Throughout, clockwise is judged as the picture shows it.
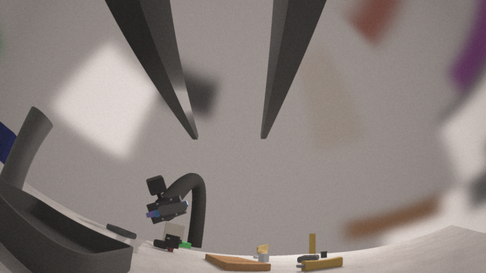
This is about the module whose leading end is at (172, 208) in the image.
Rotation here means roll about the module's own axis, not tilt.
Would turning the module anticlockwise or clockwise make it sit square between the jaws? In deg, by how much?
anticlockwise, 7 degrees
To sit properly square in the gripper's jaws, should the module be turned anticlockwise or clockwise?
anticlockwise
